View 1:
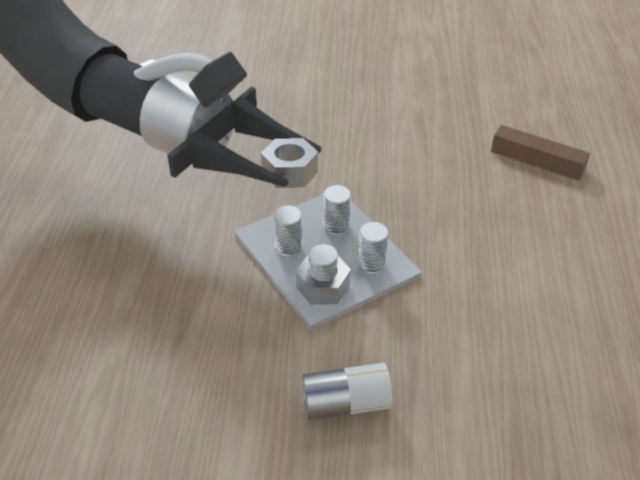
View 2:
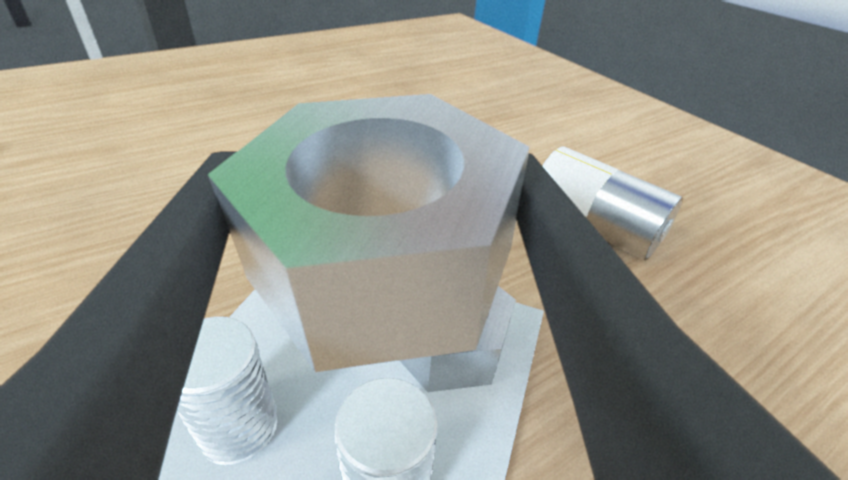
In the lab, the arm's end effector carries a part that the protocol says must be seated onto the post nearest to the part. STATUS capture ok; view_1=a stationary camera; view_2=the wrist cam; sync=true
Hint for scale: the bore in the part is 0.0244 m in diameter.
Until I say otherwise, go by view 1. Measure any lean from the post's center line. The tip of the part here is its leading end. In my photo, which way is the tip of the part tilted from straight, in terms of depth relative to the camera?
Toward the camera
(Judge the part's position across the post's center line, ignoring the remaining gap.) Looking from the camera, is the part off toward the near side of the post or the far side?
Near side
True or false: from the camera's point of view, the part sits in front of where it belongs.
True
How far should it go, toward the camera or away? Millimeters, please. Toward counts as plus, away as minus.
-2 mm
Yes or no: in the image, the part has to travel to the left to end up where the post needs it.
Yes
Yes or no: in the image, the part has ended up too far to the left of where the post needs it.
No
